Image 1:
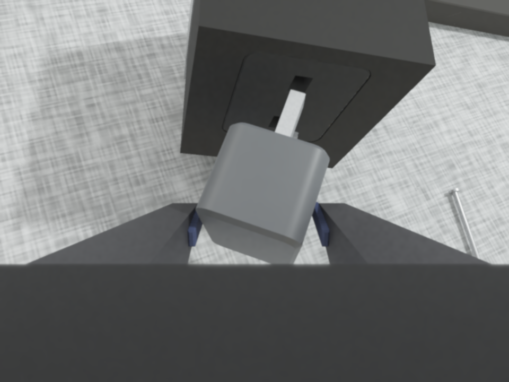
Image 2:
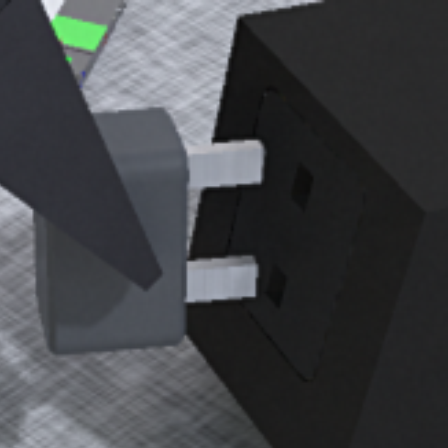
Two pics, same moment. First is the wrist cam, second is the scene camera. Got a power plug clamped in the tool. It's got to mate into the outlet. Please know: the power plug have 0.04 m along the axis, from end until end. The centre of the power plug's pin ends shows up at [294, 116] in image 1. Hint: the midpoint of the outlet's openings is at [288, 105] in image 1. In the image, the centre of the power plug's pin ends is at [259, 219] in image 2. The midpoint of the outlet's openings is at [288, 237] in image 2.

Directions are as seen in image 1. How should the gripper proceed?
Tilt the power plug's rear end 20° to the right, pivoting on its leading end. Turn it 13° clockwise, as seen from its rear end. Shift the power plug 1.7 mm to the left and 5.4 mm away from the viewer. Then push it straight in.
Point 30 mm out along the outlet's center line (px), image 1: [291, 196]
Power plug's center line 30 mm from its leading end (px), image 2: [93, 234]
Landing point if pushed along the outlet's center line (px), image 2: [295, 211]
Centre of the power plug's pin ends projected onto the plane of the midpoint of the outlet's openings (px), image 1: [293, 94]
